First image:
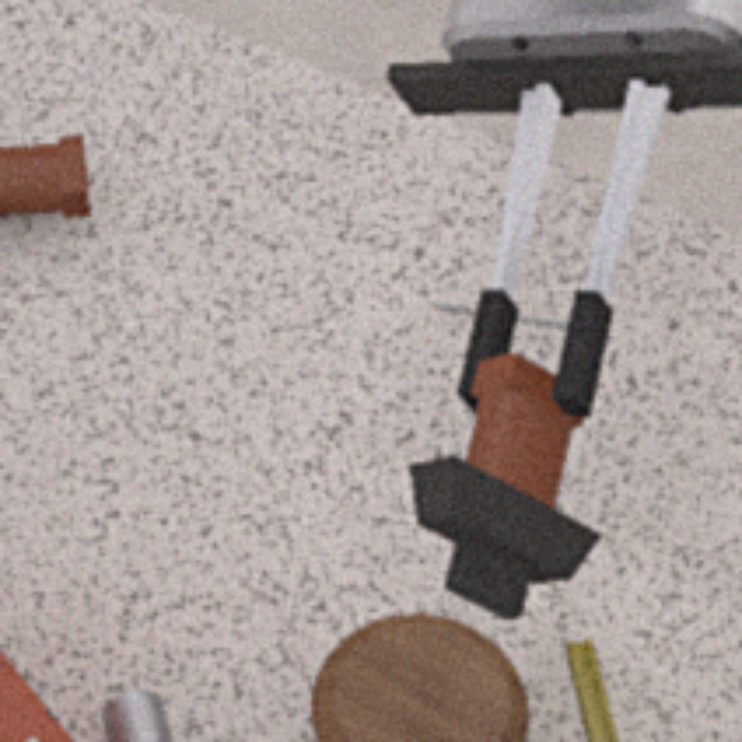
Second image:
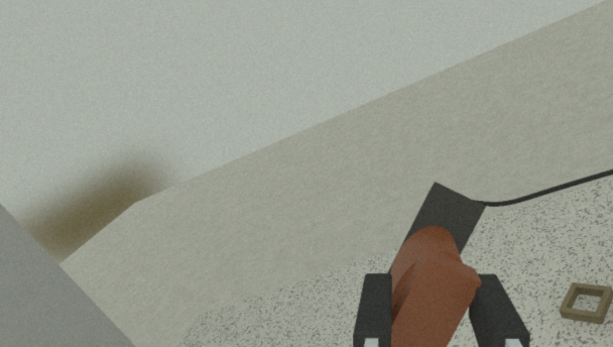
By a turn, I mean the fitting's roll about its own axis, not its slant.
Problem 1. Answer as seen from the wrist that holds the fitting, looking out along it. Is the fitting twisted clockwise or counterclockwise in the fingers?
clockwise
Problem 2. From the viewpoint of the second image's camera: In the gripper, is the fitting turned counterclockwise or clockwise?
clockwise
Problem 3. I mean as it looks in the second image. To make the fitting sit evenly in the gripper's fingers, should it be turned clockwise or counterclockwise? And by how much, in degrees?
26° counterclockwise
